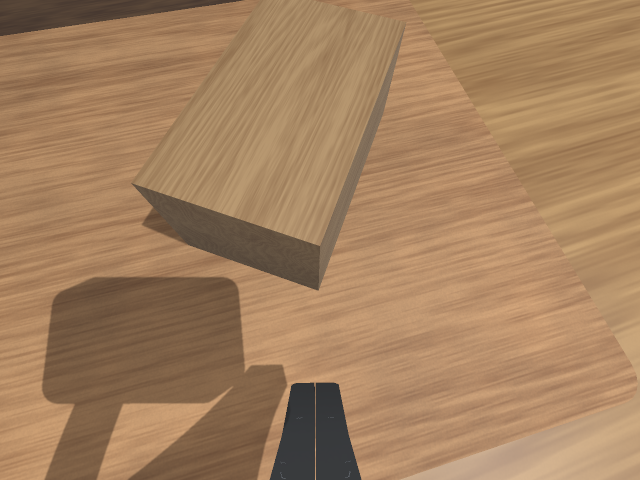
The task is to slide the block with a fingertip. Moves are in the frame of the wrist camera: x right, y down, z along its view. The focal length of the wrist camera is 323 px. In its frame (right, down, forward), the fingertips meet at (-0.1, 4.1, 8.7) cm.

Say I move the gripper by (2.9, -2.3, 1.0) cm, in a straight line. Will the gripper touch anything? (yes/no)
no
